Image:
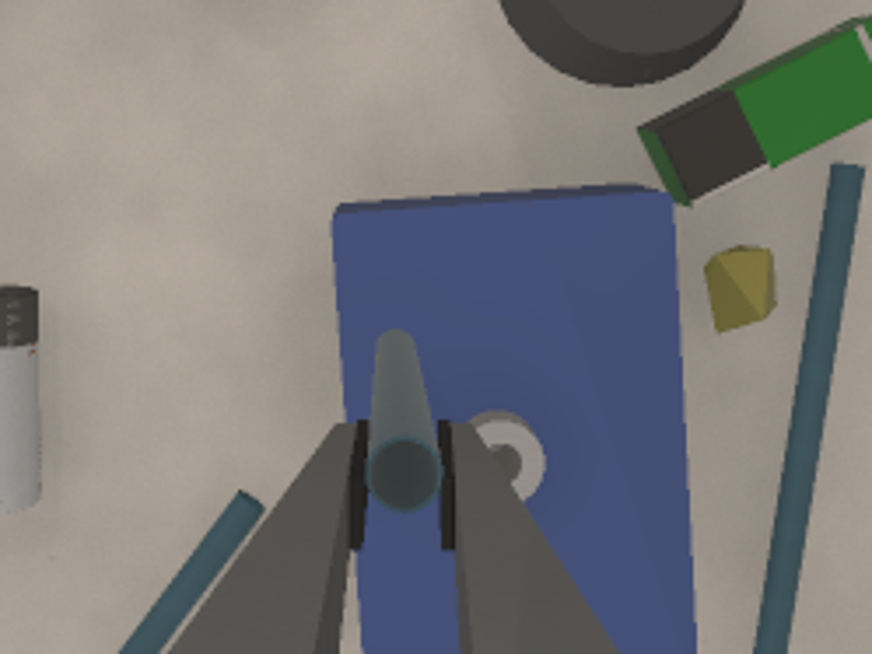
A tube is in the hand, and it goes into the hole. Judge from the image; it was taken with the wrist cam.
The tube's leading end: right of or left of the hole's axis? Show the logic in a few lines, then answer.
Leading end at (395, 348), hole at (500, 464)
Gap along the axis ≈ 2.5 mm
Pushed straight in, it lands at (395, 346)
Its miss has a component of 105.8 px left
Scale that way ≈ 4.72 px/mm
Offset = 105.8 / 4.72 = 22.4 mm
=> left
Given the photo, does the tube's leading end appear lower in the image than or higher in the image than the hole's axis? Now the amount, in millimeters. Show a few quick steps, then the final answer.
Leading end at (395, 348), hole at (500, 464)
Gap along the axis ≈ 2.5 mm
Pushed straight in, it lands at (395, 346)
Its miss has a component of 118.5 px up in the image
Scale that way ≈ 4.66 px/mm
Offset = 118.5 / 4.66 = 25.4 mm
=> higher, 25.4 mm
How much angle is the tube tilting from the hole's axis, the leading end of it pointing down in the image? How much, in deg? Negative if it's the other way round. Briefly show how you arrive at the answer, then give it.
Leading end at (395, 348)
50 mm back along its center line: (397, 373)
If it were straight, that would be at (402, 394)
The difference has a component of 21.2 px up in the image
At about 5.63 px/mm, that's 21.2 / 5.63 = 3.8 mm
Its back end leans asin(3.8 / 50) = 4° that way, so its leading end points down in the image
=> +4
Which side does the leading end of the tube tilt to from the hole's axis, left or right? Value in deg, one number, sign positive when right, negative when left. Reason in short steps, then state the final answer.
Leading end at (395, 348)
50 mm back along its center line: (397, 373)
If it were straight, that would be at (402, 394)
The difference has a component of 5.5 px left
At about 5.7 px/mm, that's 5.5 / 5.7 = 1.0 mm
Its back end leans asin(1.0 / 50) = 1° that way, so its leading end points right
=> +1
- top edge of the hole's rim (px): (501, 443)
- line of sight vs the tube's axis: 5°
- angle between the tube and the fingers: 8°
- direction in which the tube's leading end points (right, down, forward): [-0.02, -0.01, 1.00]
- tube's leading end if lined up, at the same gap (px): (502, 467)
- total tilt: 4°
